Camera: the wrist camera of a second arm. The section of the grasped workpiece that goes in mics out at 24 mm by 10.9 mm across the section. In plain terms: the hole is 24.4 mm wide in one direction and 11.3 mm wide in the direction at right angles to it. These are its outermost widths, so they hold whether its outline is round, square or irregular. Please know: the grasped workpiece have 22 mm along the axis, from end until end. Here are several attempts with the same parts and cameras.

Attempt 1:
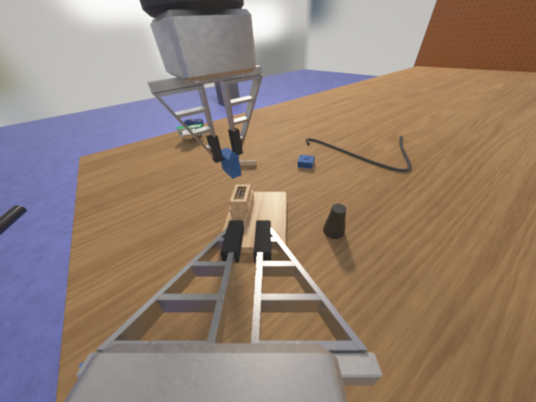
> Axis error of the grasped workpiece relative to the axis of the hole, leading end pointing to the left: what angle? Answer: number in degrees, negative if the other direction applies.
0
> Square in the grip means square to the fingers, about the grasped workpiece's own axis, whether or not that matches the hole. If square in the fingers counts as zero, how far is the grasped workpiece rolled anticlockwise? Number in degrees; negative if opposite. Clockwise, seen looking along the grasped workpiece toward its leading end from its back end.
1

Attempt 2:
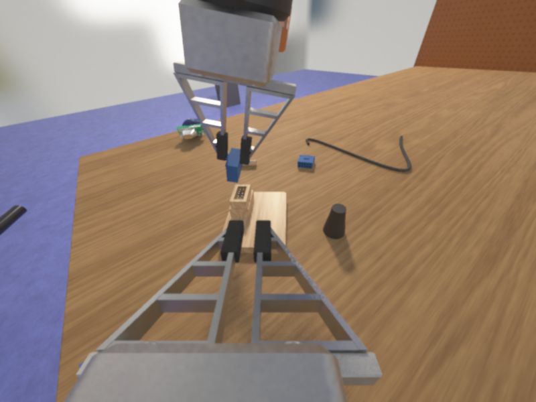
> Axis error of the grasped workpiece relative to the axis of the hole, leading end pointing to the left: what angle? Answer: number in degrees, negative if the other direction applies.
7
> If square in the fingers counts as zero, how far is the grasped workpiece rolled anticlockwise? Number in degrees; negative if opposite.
1
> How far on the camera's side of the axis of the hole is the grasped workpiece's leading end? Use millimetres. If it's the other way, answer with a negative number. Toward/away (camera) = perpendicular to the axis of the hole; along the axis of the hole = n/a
6.6

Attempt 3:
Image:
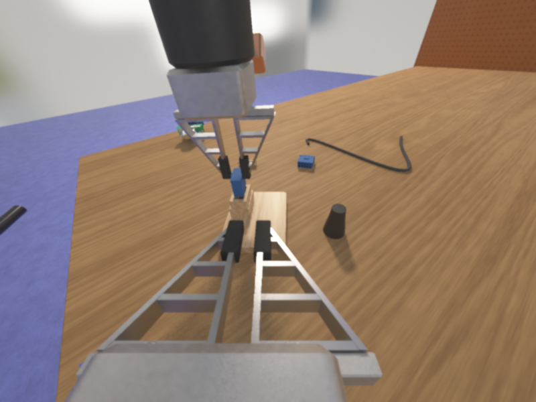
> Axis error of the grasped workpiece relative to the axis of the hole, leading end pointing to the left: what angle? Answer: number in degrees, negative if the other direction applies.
0
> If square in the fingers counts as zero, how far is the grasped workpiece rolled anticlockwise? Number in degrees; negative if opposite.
3
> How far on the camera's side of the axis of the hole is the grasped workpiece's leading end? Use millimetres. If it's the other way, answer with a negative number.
-2.2

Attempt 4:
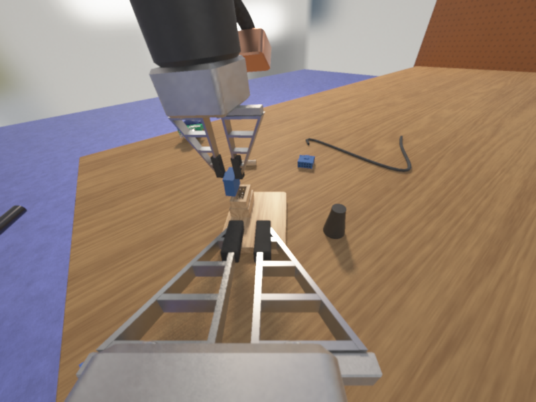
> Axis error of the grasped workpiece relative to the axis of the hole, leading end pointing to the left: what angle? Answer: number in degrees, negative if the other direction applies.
4
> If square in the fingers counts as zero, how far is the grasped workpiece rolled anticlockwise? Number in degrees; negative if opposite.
8
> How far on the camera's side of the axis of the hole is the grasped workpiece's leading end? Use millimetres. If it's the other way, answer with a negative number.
-3.1

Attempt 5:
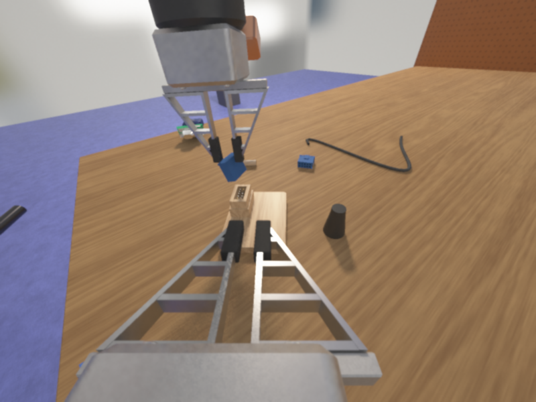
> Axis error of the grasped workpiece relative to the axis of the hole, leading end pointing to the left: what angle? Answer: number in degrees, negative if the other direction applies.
-15
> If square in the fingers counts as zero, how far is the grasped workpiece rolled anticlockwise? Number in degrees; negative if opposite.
-21
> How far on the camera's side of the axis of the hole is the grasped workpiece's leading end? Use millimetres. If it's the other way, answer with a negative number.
-2.3

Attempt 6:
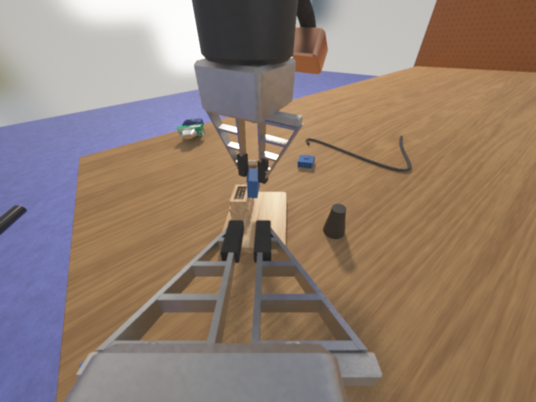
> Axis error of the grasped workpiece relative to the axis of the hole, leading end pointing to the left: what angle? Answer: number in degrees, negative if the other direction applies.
6
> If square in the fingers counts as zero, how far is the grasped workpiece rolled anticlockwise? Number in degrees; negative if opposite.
24
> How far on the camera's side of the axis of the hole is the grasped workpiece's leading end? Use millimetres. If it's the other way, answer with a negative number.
7.9

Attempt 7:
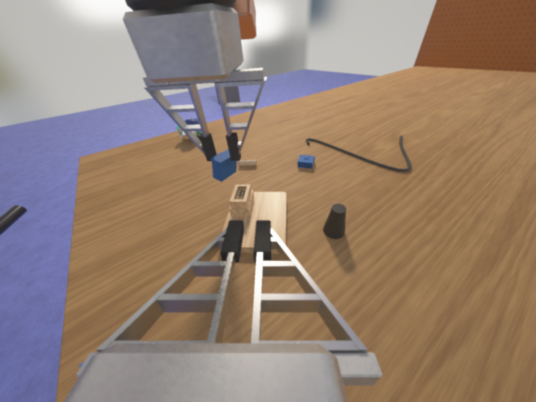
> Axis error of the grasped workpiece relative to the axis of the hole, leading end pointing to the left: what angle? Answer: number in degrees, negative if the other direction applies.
10
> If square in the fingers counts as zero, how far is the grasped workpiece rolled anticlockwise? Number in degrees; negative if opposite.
-25
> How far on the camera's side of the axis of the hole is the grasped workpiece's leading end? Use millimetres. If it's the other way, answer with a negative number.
5.0

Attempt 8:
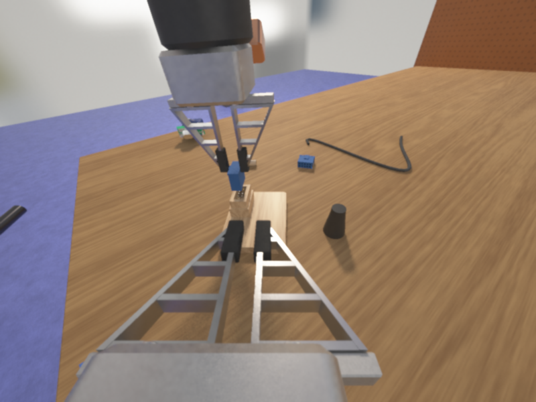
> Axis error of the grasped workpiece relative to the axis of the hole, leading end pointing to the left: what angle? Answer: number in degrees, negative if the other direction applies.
0
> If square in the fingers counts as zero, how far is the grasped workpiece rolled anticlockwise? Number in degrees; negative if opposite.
0
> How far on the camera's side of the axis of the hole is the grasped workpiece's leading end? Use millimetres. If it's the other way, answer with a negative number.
0.0
